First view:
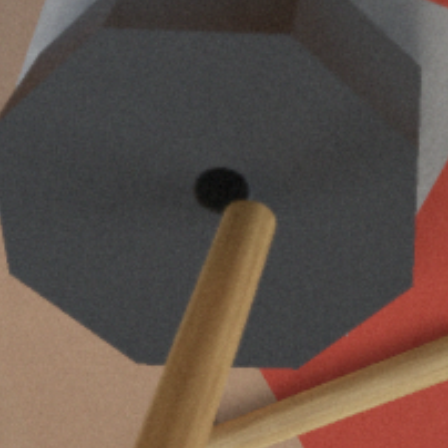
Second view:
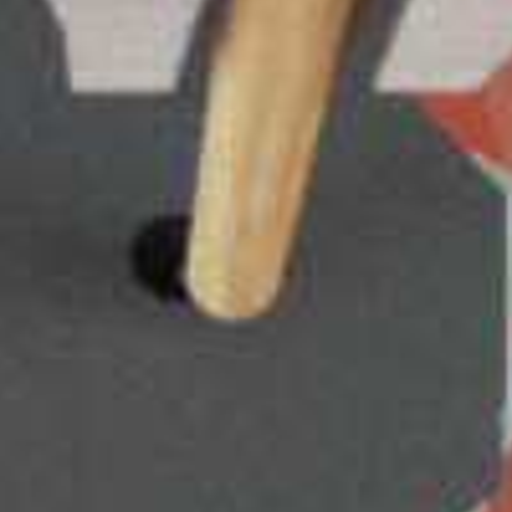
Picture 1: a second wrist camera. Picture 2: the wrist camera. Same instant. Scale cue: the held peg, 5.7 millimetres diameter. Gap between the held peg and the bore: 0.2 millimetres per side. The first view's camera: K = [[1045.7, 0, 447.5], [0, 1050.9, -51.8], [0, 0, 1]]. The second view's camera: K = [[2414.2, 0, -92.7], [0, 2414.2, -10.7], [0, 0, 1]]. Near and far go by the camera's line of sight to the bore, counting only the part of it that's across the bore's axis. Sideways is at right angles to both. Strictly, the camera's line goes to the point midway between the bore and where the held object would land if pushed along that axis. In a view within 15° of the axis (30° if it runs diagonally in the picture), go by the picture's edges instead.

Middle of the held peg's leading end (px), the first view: x=249, y=221
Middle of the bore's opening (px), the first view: x=222, y=191
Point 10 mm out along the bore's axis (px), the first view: x=203, y=254
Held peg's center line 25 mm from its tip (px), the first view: x=181, y=412
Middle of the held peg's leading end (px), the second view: x=232, y=275
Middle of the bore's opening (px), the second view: x=177, y=255
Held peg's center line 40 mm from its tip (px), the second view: x=278, y=41
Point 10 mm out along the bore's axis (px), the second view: x=193, y=208
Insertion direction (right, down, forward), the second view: [0.00, 0.39, 0.92]
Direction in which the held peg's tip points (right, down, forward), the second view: [0.07, 0.39, 0.92]
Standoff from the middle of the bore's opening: 3 mm
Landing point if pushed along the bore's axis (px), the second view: x=227, y=287
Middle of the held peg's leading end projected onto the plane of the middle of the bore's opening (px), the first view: x=253, y=205
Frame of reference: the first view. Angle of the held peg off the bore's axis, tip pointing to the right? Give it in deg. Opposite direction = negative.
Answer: +4
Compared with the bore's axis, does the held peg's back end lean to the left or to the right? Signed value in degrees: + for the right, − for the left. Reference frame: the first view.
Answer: -4
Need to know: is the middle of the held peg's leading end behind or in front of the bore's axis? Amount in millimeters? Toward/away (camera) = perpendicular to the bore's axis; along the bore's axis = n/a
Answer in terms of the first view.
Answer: Behind, 1 mm
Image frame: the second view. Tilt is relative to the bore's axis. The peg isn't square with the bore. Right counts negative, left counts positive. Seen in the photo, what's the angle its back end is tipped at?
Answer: 4°
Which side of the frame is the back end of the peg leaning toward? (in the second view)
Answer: Left
